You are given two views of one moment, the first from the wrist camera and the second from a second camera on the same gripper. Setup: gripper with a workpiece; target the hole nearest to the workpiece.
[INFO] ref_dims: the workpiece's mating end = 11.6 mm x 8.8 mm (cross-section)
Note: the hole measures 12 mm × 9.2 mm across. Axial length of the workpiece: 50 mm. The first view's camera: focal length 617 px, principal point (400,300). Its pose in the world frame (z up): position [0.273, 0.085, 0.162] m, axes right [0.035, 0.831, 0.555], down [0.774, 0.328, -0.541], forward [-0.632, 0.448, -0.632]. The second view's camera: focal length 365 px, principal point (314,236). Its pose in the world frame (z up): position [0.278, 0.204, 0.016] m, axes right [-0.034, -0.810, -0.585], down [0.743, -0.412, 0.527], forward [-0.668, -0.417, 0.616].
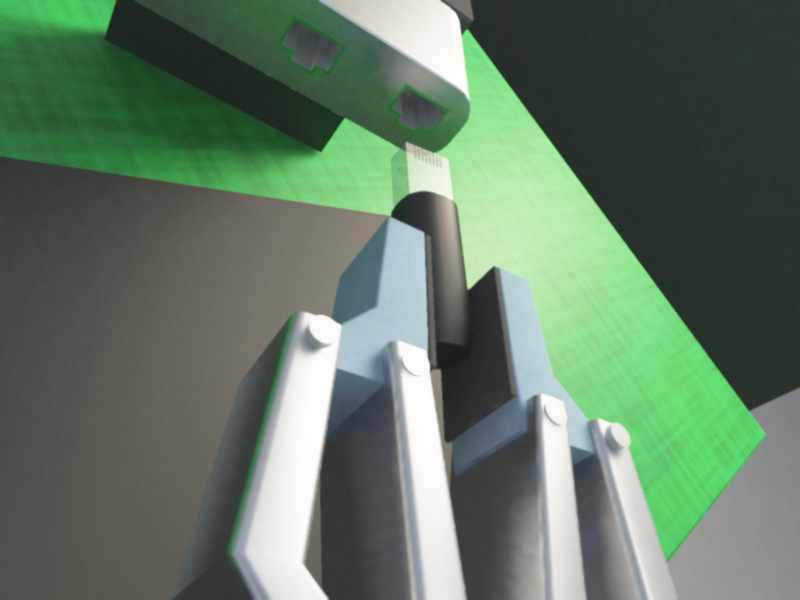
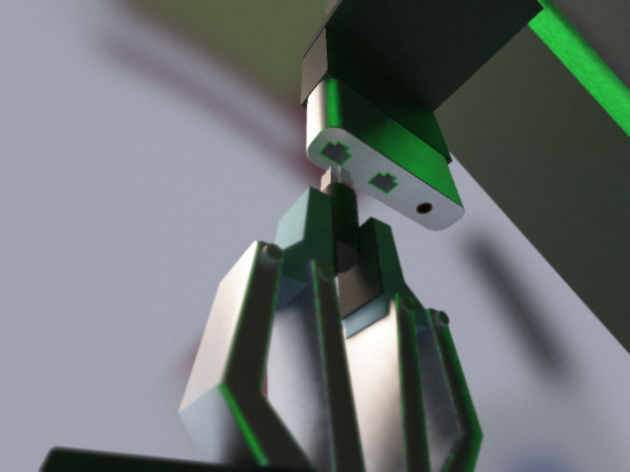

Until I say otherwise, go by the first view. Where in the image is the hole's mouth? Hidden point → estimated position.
(418,109)

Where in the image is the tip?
(419,158)

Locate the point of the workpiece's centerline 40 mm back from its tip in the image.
(433,310)

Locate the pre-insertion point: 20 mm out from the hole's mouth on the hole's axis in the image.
(420,158)

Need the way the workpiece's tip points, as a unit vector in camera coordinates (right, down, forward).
[-0.05, -0.87, 0.49]

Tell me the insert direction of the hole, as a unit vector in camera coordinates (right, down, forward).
[0.00, -0.76, 0.65]

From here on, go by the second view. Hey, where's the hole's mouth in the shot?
(335,154)

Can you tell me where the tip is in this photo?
(337,178)

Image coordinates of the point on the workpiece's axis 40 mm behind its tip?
(337,238)

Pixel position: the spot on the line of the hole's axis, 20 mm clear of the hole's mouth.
(337,183)

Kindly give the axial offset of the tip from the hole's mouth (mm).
18.4 mm

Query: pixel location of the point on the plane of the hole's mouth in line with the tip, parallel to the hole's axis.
(335,151)

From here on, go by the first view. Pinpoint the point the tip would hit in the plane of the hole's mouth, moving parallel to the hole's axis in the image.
(417,113)

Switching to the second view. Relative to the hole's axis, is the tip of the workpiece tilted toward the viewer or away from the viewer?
Away

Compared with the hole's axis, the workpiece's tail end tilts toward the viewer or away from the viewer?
Toward

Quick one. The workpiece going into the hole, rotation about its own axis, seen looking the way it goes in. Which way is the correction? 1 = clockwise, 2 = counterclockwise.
1

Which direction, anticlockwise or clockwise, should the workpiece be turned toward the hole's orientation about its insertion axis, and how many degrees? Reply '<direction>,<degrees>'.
clockwise,2

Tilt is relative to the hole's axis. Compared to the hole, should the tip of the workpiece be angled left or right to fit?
Left.

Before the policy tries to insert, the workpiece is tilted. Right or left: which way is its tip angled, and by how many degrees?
Right, 2 degrees

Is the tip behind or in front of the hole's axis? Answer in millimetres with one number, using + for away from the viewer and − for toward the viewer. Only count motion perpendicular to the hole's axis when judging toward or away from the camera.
-1.1

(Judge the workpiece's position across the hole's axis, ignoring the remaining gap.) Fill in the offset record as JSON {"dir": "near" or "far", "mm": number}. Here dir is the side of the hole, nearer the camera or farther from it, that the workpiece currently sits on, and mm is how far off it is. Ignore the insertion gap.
{"dir": "near", "mm": 1.1}
